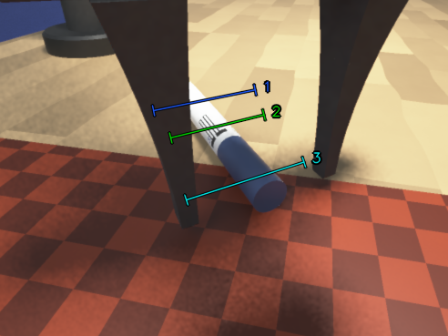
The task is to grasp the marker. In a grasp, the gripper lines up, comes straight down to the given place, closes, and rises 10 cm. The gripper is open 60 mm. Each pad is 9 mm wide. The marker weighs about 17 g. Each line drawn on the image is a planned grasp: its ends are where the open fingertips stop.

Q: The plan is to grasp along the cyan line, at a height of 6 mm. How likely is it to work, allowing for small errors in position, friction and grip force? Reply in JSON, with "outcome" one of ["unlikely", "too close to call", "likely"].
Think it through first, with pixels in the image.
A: Open fingertips: [186, 199] and [303, 162]
Way in: clear.
The fingers overlap it by 10 mm from their tips.
Width at the pads: 15 mm
Once gripped, the pads press on it head-on.
Weight: about 17 g
Center of mass: [211, 124], 53 mm horizontally from the middle of where it's gripped
The pads can hold that.
Answer: {"outcome": "likely"}
